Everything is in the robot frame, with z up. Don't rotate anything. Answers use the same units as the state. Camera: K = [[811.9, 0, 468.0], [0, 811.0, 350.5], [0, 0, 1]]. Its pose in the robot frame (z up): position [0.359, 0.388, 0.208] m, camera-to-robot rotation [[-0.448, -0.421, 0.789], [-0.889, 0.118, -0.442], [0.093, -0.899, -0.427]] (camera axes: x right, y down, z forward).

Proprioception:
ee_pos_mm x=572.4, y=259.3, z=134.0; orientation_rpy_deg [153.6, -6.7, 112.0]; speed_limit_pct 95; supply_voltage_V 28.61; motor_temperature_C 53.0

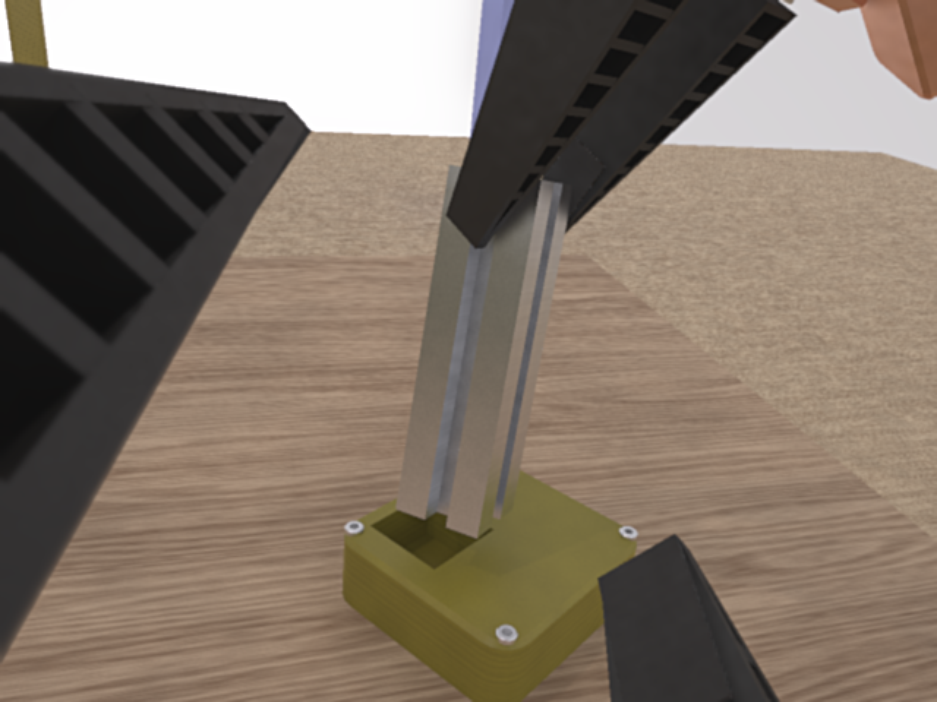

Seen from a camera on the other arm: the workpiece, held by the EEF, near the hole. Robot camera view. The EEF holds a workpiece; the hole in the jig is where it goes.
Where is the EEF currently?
x=572.4, y=259.3, z=134.0
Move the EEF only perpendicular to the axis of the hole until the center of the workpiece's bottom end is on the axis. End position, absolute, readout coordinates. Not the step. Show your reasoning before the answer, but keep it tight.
Now at x=572.4, y=259.3, z=134.0
Move by x=9.4, y=3.3, z=0.0
x: 572.4 + 9.4 = 581.8
y: 259.3 + 3.3 = 262.6
z: 134.0 + 0.0 = 134.0
So: x=581.8, y=262.6, z=134.0
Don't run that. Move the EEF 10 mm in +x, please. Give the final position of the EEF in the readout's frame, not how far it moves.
x=582.4, y=259.3, z=134.0
